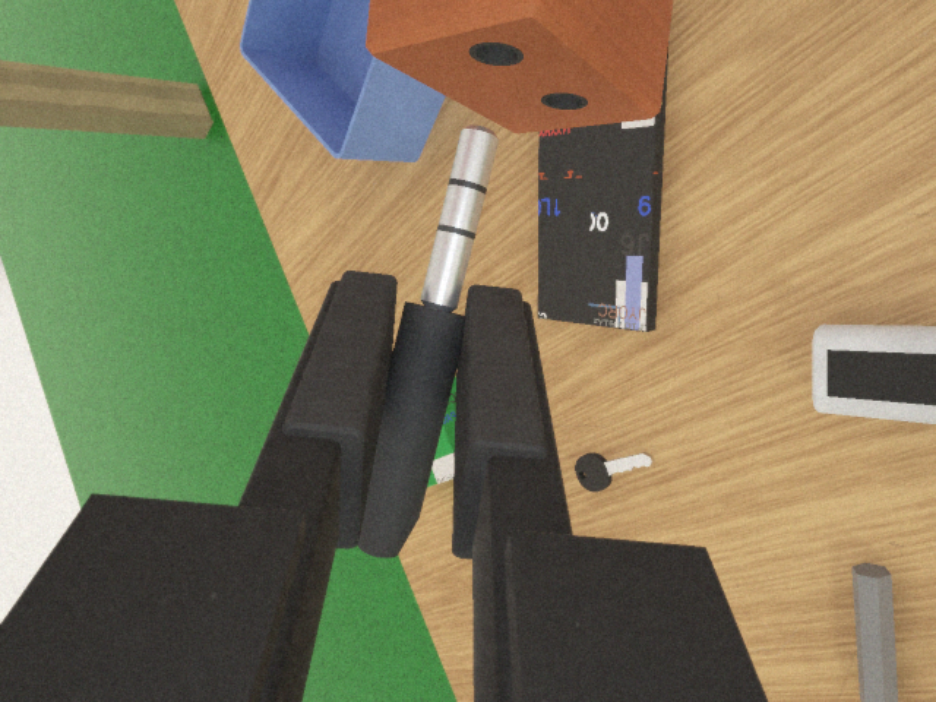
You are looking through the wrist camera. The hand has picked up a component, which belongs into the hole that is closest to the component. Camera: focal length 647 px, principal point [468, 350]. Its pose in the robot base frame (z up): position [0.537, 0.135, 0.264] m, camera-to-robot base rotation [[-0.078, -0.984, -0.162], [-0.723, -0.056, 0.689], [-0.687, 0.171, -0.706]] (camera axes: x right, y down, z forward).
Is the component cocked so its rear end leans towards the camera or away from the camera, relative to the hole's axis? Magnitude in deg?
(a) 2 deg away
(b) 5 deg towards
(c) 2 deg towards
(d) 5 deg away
a

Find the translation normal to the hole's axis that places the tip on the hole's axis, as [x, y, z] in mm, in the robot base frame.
[0.2, -3.0, 1.6]

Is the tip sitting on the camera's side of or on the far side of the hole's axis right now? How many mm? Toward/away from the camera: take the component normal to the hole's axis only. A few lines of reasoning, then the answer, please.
Tip at [481, 129], hole at [496, 54]
Gap along the axis ≈ 10.9 mm
Pushed straight in, it lands at [488, 61]
Its miss has a component of 8.3 px away from the camera
Scale that way ≈ 2.57 px/mm
Offset = 8.3 / 2.57 = 3.2 mm
Final answer: 3.2 mm to the far side

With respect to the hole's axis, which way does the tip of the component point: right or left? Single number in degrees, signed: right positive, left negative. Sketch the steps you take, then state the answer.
Tip at [481, 129]
50 mm back along its center line: [408, 425]
If it were straight, that would be at [449, 434]
The difference has a component of 41.2 px left
At about 5.99 px/mm, that's 41.2 / 5.99 = 6.9 mm
Its rear end leans asin(6.9 / 50) = 8° that way, so its tip points right
Final answer: 8

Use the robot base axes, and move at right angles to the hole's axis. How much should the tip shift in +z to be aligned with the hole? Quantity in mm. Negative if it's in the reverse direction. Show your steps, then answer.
Move right ≈ 1.0 mm, along [-0.18, -0.72, -0.67]
Move away from the camera ≈ -3.2 mm, along [-0.12, 0.70, -0.71]
z: 1.0 × -0.67 + -3.2 × -0.71 = 1.6 mm
Final answer: 1.6
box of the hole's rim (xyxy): [474, 44, 517, 63]
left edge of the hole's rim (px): [474, 52]
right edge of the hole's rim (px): [517, 56]
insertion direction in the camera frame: [0.11, -0.99, -0.04]
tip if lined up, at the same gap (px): [488, 124]
